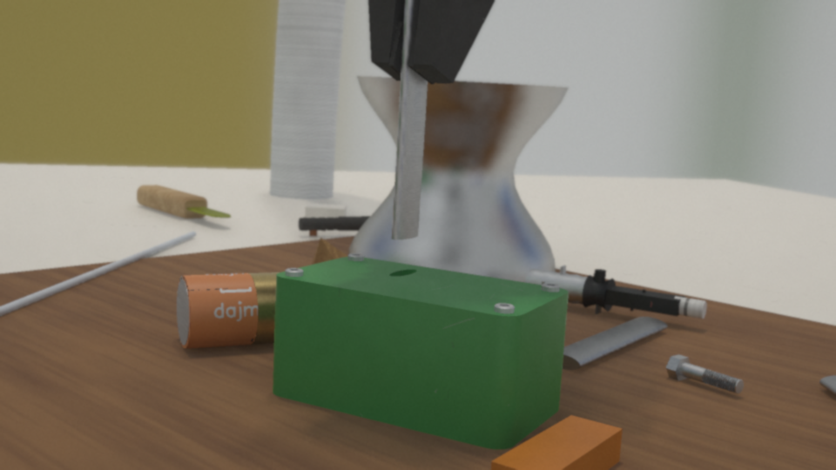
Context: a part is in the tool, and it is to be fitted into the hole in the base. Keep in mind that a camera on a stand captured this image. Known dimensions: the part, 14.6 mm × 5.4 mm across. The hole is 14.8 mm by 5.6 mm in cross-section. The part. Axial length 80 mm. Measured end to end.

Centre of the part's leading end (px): (405, 237)
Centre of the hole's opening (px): (403, 272)
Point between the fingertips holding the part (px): (411, 75)
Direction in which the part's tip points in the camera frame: [-0.06, 0.99, 0.16]
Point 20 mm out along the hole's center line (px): (406, 210)
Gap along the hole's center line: 12 mm
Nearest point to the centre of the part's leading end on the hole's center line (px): (405, 237)
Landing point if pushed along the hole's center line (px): (403, 272)
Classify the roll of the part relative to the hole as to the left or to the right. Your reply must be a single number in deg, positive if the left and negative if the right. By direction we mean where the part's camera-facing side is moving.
0.0
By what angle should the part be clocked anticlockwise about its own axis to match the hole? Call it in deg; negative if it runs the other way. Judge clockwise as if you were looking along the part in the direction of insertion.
0.0
